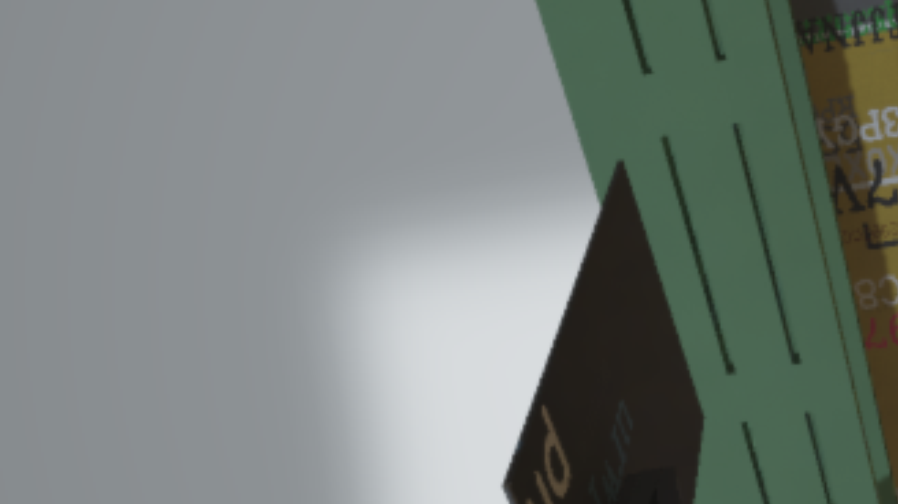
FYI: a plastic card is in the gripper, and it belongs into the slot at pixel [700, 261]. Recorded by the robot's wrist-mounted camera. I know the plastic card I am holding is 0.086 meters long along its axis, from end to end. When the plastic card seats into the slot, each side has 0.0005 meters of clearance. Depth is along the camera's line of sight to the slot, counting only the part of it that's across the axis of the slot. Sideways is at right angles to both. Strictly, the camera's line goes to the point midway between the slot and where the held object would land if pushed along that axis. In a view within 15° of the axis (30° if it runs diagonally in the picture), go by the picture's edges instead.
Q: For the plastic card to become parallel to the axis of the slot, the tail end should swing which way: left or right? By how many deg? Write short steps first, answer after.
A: Tip at (664, 296)
50 mm back along its center line: (627, 471)
If it were straight, that would be at (601, 460)
The difference has a component of 28.9 px right
At about 7.26 px/mm, that's 28.9 / 7.26 = 4.0 mm
Its tail end leans asin(4.0 / 50) = 5° that way, so its tip points left
=> left, 5 deg
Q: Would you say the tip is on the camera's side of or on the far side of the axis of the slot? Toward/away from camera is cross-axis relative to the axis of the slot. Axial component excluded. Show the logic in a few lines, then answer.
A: Tip at (664, 296), slot at (700, 261)
Gap along the axis ≈ 30.5 mm
Pushed straight in, it lands at (690, 228)
Its miss has a component of 27.6 px towards the camera
Scale that way ≈ 4.39 px/mm
Offset = 27.6 / 4.39 = 6.3 mm
=> camera's side
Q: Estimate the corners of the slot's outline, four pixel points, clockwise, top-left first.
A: (660, 138), (670, 137), (735, 371), (726, 373)
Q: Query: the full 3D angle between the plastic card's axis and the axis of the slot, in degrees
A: 5 deg
